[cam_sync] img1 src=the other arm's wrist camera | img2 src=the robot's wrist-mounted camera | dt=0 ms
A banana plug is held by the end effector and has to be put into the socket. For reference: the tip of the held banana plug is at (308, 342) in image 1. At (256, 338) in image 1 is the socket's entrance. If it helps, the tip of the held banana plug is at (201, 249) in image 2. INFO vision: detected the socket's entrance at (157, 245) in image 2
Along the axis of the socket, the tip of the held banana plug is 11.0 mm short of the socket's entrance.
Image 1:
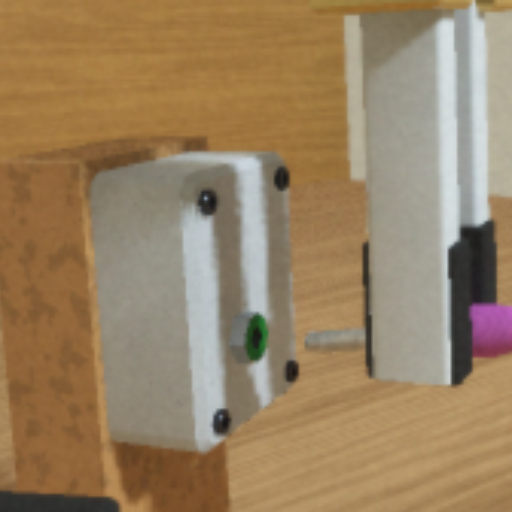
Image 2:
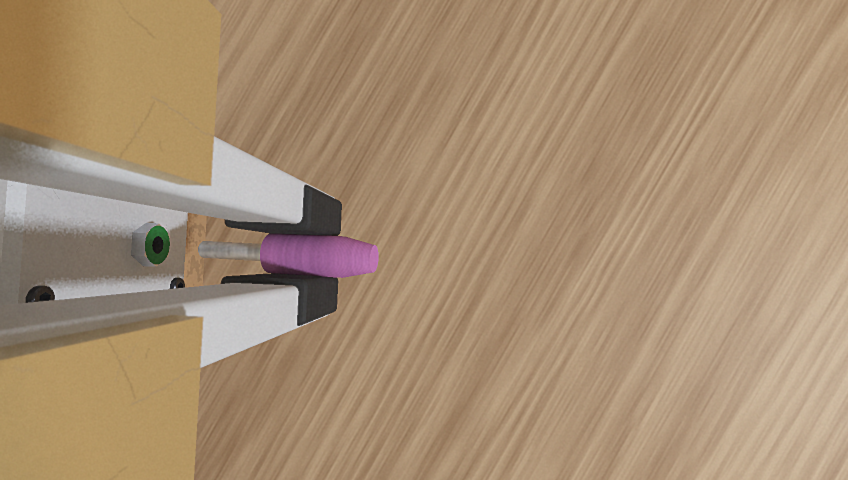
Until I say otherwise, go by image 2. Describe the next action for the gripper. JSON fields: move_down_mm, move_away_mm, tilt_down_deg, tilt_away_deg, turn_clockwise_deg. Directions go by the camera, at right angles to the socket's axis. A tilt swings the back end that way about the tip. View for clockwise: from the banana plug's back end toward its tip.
{"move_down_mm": -0.6, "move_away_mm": 0.0, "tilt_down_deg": -1, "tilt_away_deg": 8, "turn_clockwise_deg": 0}
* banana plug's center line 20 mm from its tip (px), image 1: (408, 336)
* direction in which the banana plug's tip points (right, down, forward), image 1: [-0.90, 0.12, 0.42]
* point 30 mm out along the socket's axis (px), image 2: (280, 249)
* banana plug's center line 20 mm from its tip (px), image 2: (279, 253)
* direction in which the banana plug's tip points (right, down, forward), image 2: [-0.97, -0.04, 0.22]
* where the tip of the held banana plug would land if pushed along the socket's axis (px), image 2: (157, 247)
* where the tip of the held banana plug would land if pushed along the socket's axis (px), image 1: (255, 338)
